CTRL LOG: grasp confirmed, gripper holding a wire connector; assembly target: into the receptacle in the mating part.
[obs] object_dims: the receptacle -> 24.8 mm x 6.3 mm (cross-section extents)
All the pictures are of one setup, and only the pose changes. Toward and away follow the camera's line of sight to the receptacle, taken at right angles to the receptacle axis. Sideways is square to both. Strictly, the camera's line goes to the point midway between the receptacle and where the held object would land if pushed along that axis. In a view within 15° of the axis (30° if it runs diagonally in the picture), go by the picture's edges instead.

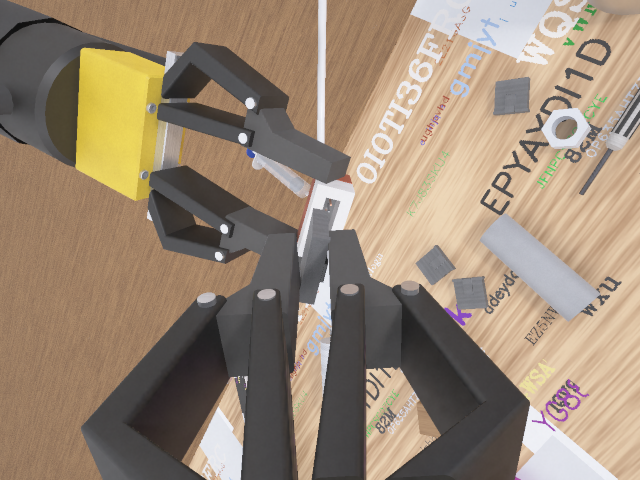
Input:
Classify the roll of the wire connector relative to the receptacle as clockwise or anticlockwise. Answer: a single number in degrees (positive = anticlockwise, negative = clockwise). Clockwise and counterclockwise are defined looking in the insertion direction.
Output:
3
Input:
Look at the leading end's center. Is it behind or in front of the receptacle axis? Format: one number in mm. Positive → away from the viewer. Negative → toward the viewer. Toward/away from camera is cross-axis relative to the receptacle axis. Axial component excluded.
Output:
-4
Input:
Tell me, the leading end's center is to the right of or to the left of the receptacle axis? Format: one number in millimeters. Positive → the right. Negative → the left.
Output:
-5
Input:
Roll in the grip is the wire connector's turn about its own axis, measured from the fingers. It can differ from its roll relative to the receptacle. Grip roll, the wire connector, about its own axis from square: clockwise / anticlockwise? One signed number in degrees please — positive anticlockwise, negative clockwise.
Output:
-16
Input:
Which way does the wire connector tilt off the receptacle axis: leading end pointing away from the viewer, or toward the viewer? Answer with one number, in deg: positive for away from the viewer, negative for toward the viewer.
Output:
0
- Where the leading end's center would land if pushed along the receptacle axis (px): (312,217)

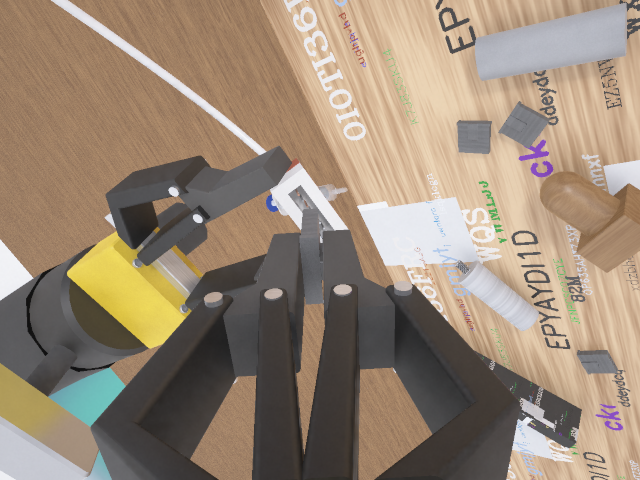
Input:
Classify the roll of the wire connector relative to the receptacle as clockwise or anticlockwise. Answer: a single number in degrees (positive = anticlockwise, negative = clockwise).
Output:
-31
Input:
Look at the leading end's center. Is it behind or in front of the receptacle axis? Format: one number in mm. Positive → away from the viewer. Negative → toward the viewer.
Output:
4
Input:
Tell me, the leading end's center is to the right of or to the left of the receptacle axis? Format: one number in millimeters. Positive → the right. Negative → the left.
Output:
-4
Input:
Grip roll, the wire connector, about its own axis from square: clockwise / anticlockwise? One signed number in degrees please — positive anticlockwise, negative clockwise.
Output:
0
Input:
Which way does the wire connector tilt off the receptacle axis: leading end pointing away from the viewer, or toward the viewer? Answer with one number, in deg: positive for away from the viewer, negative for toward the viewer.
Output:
-2
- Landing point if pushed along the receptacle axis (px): (307,226)

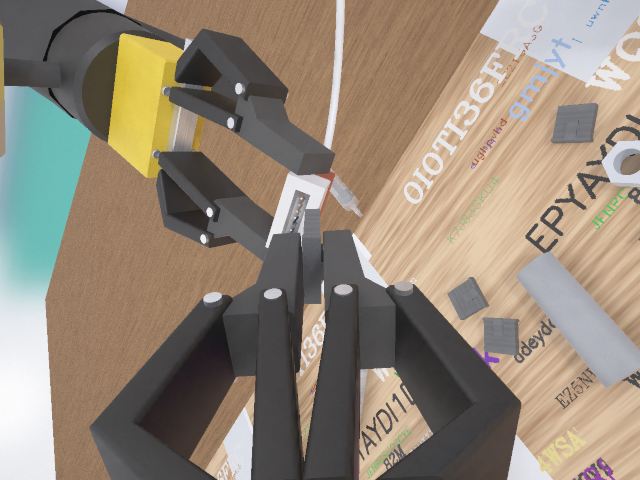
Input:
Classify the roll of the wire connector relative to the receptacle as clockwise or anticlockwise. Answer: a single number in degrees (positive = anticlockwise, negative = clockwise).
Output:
19
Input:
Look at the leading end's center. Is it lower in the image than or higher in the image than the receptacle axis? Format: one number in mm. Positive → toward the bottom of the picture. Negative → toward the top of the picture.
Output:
2
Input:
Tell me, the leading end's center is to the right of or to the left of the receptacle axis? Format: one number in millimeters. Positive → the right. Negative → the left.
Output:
11
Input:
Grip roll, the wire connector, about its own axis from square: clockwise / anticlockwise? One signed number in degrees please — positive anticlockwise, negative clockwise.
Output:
-3
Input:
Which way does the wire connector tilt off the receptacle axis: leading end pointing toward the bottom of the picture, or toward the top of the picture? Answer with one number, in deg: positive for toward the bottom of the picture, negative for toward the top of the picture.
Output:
-3
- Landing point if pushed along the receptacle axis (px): (319,226)

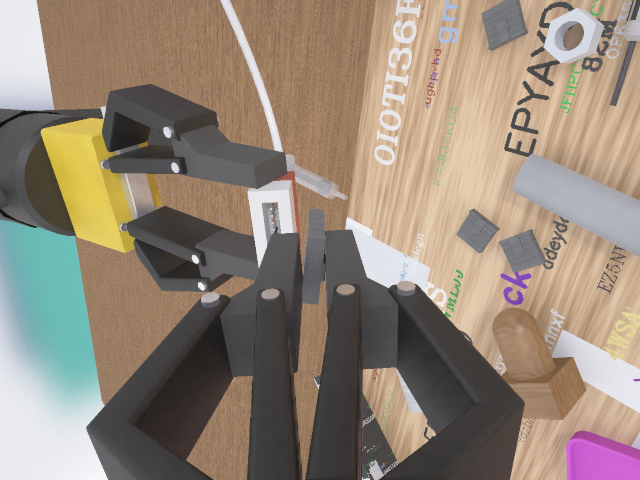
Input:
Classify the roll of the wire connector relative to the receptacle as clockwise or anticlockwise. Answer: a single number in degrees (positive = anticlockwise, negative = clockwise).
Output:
-9
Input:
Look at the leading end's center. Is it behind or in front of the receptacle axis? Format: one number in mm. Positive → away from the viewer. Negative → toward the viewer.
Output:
-5
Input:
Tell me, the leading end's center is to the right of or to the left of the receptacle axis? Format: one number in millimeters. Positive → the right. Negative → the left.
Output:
16
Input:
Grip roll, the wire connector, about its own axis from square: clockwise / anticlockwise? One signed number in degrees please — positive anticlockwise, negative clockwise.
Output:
-9
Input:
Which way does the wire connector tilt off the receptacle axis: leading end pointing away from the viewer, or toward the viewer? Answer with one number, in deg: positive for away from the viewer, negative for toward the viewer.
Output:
1
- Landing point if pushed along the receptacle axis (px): (314,228)

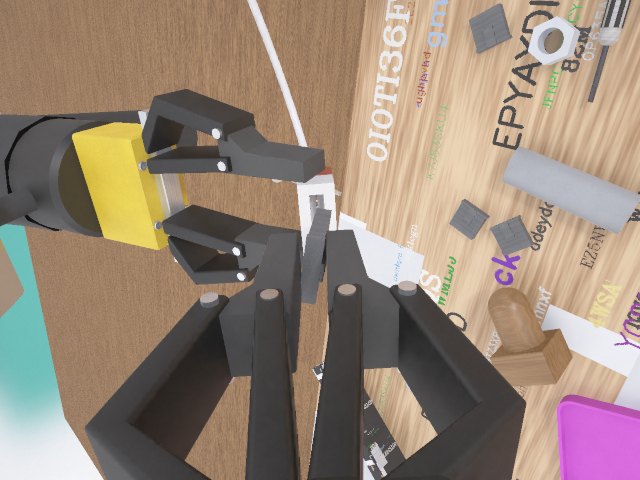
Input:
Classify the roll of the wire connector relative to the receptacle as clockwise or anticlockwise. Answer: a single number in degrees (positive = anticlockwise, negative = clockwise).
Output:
-11
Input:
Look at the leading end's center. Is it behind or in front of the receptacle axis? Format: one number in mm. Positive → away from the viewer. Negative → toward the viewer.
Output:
-6
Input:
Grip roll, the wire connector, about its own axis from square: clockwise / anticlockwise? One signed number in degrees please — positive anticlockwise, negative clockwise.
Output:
-11
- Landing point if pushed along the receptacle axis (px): (317,208)
